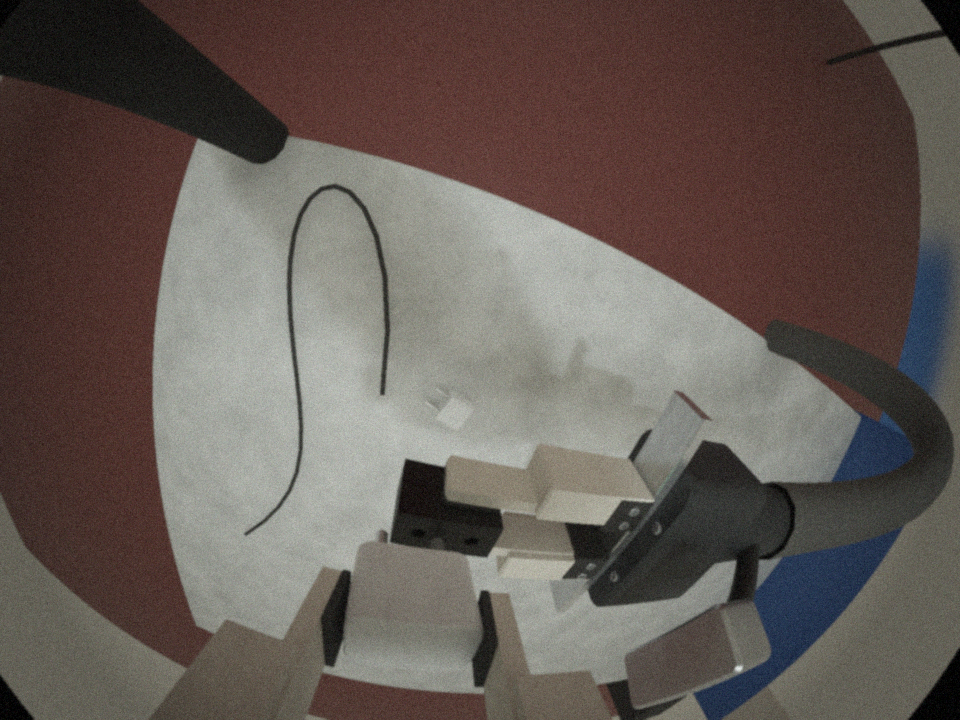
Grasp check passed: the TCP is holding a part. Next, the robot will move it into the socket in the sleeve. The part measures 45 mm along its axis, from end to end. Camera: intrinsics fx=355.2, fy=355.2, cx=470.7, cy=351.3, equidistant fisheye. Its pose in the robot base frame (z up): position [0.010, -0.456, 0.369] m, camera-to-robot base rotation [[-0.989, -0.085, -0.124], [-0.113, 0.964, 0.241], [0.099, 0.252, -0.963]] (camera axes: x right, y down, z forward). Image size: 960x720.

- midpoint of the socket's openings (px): [445, 538]
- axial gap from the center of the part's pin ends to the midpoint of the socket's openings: 2.1 mm
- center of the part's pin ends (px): [409, 537]
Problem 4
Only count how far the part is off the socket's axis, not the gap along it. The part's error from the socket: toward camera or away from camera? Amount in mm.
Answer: Toward camera, 1.7 mm.
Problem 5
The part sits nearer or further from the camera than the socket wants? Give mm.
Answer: Nearer, 1.7 mm.
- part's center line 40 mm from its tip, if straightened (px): [401, 645]
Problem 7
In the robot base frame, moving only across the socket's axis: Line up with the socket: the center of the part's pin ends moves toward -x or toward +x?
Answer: -x
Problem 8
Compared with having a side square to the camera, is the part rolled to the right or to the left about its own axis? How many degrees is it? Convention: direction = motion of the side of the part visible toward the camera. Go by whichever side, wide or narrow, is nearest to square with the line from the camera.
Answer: right, 9°
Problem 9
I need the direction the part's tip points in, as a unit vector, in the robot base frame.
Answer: [0.04, 0.06, -1.00]
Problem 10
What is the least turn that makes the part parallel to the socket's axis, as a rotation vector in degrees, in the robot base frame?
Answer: [-11, 4, 0]
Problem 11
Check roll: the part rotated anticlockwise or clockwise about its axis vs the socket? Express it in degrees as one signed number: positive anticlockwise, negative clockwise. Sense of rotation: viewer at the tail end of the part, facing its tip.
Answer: +2
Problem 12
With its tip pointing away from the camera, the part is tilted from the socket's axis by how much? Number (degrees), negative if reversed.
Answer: +11
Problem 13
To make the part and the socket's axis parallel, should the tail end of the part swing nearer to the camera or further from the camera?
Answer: further
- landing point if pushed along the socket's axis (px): [410, 533]
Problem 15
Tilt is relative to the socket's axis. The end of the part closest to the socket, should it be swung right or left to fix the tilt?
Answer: It should be swung right.
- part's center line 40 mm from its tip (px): [411, 633]
